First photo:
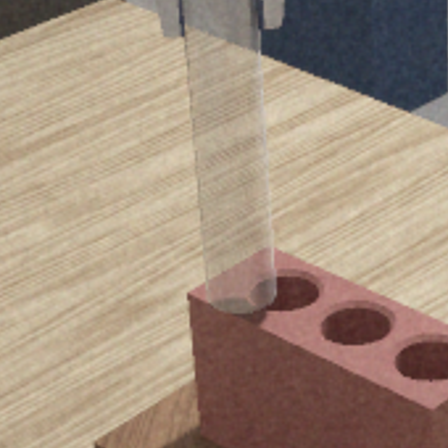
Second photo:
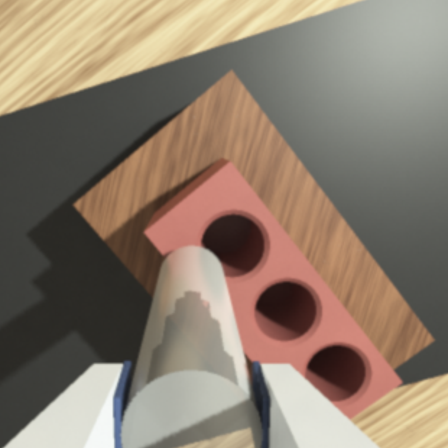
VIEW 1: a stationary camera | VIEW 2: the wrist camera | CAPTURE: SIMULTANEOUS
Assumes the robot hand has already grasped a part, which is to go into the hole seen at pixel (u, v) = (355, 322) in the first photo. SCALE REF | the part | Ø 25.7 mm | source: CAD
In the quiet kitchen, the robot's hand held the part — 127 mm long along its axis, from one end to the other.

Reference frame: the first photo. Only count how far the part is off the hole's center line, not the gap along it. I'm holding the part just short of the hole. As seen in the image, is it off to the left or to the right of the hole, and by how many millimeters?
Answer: To the left, 41.1 mm

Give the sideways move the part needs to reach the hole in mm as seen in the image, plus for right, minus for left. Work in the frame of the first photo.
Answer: +41.1 mm

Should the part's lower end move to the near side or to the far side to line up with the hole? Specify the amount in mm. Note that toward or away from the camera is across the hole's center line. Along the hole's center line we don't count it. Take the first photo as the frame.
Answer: near side, 12.8 mm

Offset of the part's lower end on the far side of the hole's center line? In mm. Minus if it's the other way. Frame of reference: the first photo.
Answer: +12.8

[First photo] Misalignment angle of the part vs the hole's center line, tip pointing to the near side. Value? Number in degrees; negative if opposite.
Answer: 0.0
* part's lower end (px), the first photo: (241, 296)
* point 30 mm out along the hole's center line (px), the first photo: (352, 252)
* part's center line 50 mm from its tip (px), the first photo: (232, 177)
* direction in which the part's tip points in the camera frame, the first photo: [0.02, 0.87, 0.49]
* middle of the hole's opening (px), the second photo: (286, 313)
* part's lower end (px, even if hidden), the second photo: (191, 277)
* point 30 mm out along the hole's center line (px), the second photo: (299, 336)
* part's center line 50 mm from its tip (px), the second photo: (191, 313)
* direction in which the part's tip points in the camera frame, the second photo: [0.00, -0.23, 0.97]
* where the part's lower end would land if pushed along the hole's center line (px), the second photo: (191, 273)
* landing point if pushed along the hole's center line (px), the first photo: (242, 310)
